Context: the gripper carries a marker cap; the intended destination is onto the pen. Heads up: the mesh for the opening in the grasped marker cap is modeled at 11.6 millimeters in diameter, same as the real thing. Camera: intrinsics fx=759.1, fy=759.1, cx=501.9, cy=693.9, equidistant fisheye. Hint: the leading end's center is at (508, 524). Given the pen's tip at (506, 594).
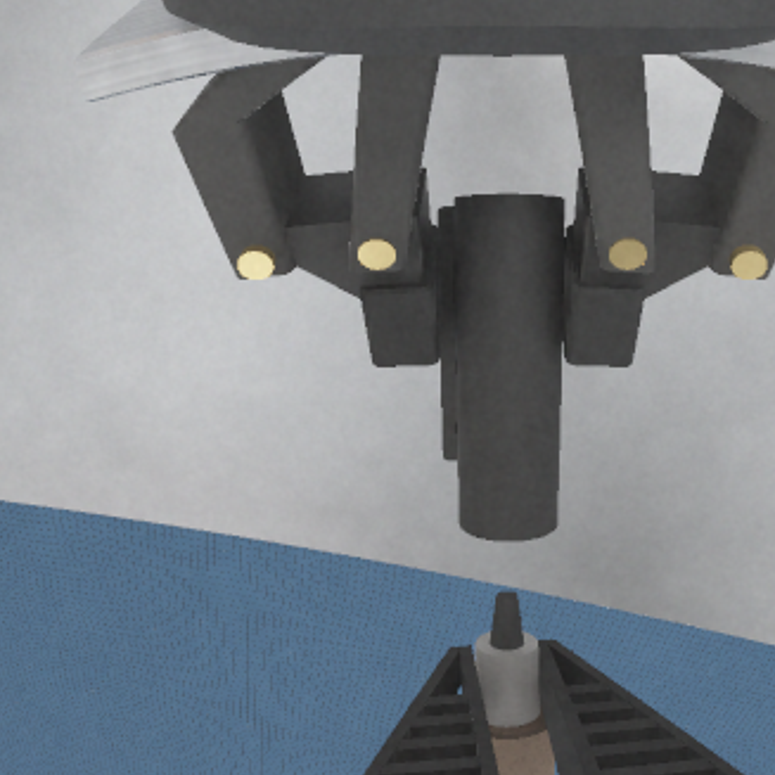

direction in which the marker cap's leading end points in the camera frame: [0.00, 0.84, 0.54]

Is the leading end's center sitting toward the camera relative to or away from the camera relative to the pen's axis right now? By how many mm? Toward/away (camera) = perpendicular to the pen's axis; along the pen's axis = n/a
away, 9.7 mm

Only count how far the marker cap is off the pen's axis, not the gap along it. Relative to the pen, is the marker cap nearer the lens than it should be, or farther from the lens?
Farther
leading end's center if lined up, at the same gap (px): (506, 543)

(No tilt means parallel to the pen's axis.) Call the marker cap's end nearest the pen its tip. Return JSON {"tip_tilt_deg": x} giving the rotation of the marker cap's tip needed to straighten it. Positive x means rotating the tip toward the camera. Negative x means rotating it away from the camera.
{"tip_tilt_deg": 3}

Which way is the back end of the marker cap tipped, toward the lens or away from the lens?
Toward the lens
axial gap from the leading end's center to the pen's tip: 8.1 mm
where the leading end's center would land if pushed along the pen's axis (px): (508, 572)
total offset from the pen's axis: 9.7 mm
